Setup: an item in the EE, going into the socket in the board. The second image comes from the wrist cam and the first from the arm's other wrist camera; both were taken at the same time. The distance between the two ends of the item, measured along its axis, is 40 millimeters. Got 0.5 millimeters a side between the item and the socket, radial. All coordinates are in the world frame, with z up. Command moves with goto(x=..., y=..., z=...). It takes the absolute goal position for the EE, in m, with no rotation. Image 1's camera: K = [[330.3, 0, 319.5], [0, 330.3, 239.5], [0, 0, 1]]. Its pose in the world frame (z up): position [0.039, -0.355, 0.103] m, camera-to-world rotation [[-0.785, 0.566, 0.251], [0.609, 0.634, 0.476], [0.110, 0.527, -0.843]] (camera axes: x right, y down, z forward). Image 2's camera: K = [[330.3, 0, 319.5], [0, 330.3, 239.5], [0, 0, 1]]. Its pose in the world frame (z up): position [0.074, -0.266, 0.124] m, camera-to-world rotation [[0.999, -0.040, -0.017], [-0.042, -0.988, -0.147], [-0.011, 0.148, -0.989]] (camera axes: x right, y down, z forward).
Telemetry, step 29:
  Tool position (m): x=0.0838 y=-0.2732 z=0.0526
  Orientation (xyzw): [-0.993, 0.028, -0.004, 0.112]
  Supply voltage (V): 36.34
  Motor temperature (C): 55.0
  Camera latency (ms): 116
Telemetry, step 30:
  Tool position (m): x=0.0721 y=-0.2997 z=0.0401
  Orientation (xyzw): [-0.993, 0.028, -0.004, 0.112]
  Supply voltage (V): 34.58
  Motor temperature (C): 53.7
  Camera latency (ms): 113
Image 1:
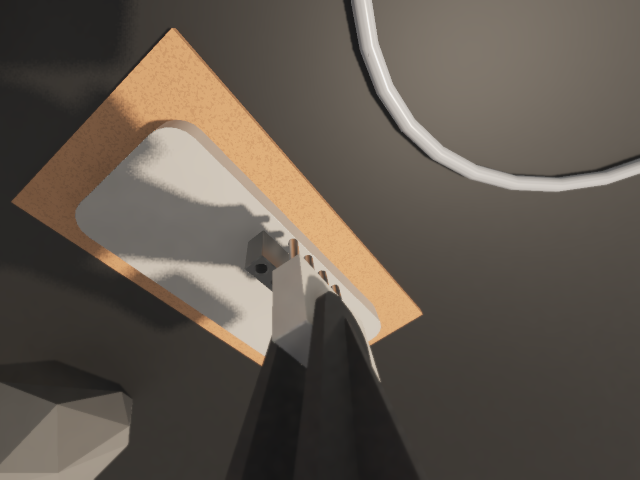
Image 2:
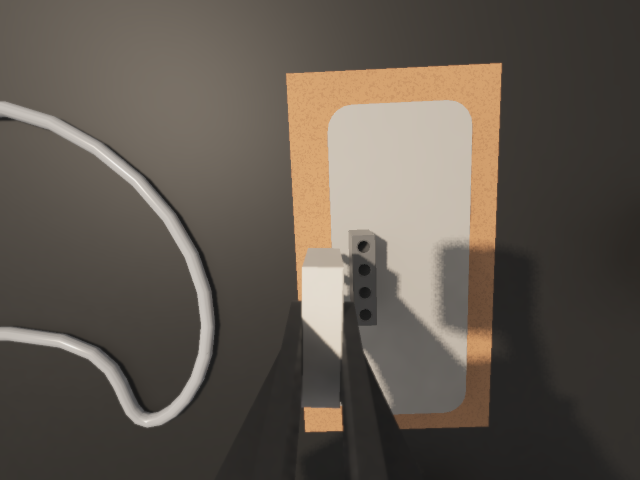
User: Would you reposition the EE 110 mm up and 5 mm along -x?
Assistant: goto(x=0.0671, y=-0.2997, z=0.1501)
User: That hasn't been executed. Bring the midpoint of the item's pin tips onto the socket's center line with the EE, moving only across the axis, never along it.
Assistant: goto(x=0.0863, y=-0.2983, z=0.0401)
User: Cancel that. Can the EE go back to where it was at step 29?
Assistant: goto(x=0.0838, y=-0.2732, z=0.0526)
